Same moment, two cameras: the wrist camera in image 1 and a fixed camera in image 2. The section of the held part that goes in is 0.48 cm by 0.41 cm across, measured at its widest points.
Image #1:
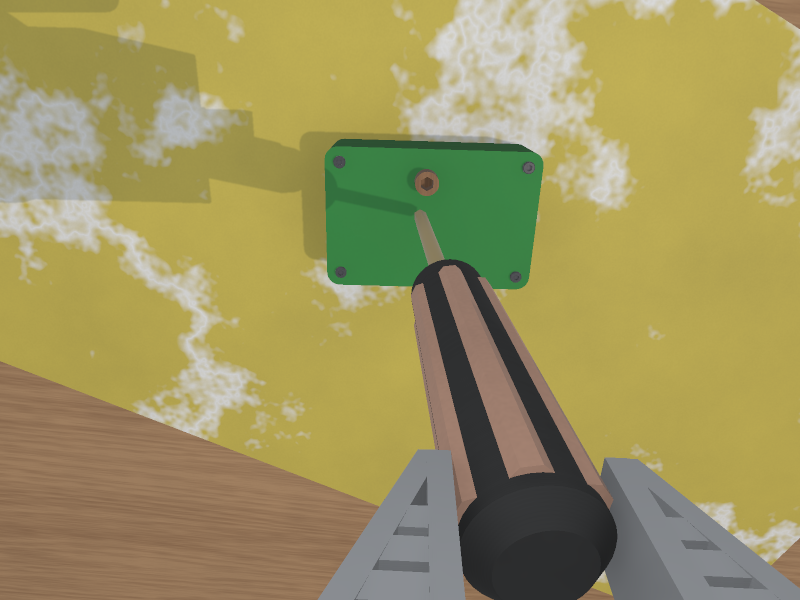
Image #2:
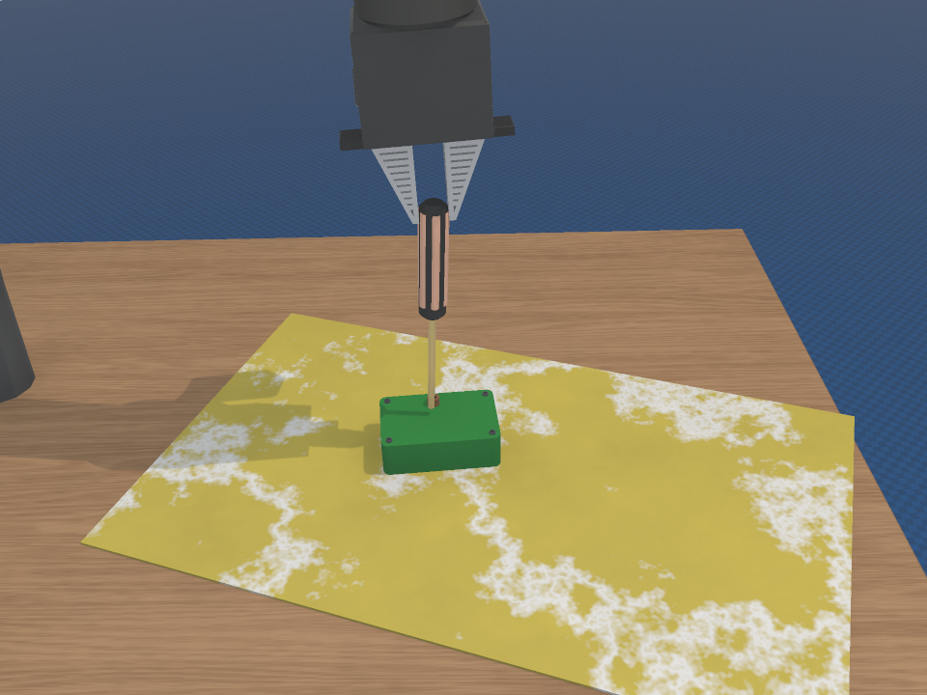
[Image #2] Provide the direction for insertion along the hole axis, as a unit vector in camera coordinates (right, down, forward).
[0.02, 0.82, 0.57]
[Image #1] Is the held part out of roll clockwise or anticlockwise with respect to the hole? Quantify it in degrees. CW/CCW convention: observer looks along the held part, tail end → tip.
0°
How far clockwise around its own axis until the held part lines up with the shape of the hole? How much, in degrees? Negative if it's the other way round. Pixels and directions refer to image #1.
0
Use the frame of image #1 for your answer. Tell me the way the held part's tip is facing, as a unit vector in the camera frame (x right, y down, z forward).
[-0.05, -0.38, 0.92]
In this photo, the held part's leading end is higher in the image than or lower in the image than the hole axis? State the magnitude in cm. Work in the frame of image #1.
lower, 1.1 cm
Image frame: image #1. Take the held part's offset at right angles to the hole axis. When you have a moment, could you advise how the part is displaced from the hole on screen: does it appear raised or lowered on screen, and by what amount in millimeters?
Lowered, 11 mm
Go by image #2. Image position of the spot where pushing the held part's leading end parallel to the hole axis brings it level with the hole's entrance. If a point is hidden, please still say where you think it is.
(431, 407)
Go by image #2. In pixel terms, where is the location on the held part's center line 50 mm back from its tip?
(431, 347)
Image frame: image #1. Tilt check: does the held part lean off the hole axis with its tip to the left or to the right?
left
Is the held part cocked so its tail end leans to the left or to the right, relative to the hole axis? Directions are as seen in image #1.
right
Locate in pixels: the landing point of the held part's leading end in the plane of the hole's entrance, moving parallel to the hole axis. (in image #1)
(420, 215)
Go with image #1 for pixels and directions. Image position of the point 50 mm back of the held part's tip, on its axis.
(435, 257)
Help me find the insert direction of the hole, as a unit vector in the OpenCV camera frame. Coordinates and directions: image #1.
[0.00, -0.39, 0.92]
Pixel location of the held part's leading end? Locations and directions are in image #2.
(431, 407)
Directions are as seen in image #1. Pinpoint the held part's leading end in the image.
(420, 215)
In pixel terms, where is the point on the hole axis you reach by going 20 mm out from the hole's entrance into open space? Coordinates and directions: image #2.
(431, 373)
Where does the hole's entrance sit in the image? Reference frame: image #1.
(427, 183)
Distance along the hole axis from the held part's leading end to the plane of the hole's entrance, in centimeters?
0.0 cm
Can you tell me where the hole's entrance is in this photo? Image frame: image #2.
(433, 397)
